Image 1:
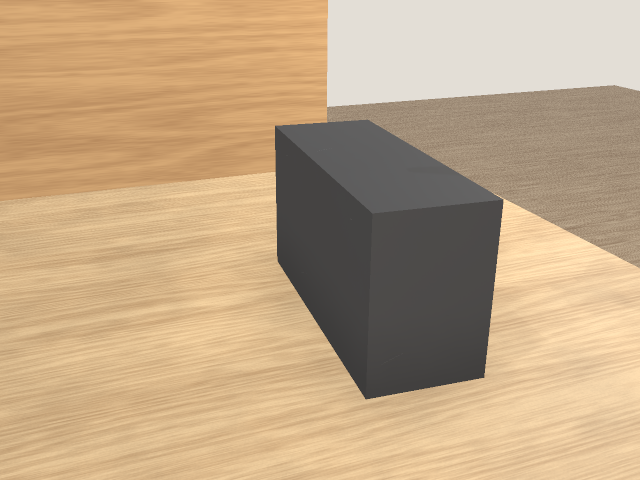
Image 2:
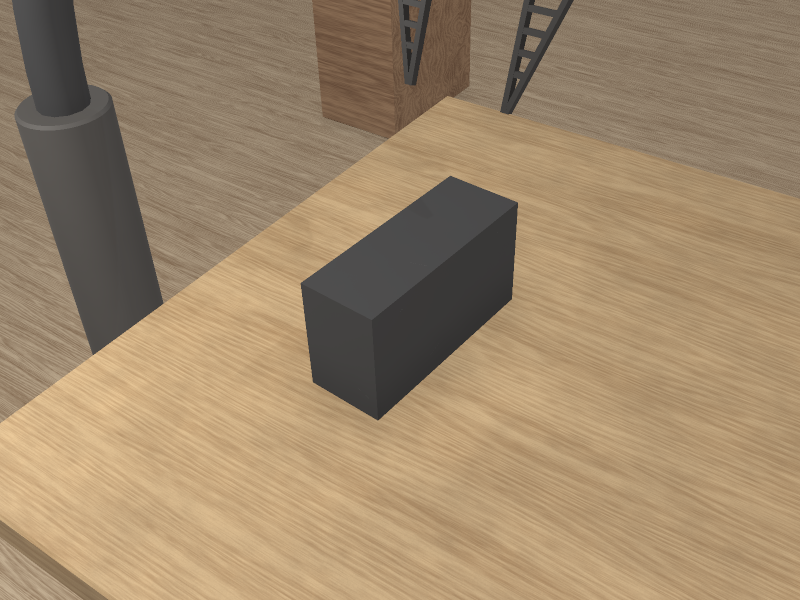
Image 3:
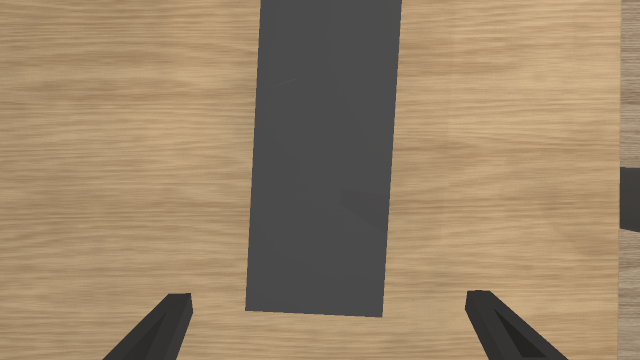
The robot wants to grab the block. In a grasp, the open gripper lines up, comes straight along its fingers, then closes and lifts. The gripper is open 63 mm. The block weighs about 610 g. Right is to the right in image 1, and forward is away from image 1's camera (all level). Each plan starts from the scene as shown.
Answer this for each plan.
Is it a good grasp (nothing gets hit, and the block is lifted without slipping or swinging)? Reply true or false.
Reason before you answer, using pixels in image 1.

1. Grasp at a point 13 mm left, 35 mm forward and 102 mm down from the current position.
Open fingertips: [310, 216] and [430, 201]
Their height above the table: 59 mm
Way in: clear.
The fingers overlap it by 26 mm from their tips.
Width at the pads: 55 mm
Once gripped, the pads press on it head-on.
Weight: about 610 g
Center of mass: [367, 236]
The pads can hold that.
Answer: true

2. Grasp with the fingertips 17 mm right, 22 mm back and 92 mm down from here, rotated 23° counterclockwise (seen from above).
Open fingertips: [410, 255] and [504, 215]
Their height above the table: 69 mm
Way in: clear.
The fingers overlap it by 16 mm from their tips.
They meet a corner or a slope.
That's too steep for friction to hold.
Answer: false

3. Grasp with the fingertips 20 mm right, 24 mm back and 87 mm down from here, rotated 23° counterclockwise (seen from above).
Open fingertips: [419, 243] and [512, 204]
Their height above the table: 74 mm
Way in: clear.
The fingers overlap it by 10 mm from their tips.
They meet a corner or a slope.
That's too steep for friction to hold.
Answer: false

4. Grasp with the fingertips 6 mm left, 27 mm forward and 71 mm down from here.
Open fingertips: [328, 155] and [453, 143]
Their height above the table: 90 mm
Way in: clear.
Between the pads: nothing. They close 7 mm short of it.
Answer: false

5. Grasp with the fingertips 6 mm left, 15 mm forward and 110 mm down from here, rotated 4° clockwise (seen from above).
Open fingertips: [325, 245] and [453, 231]
Their height above the table: 51 mm
Way in: clear.
The fingers overlap it by 34 mm from their tips.
Width at the pads: 55 mm
Once gripped, the pads press on it head-on.
Weight: about 610 g
Center of mass: [367, 236]
The pads can hold that.
Answer: true
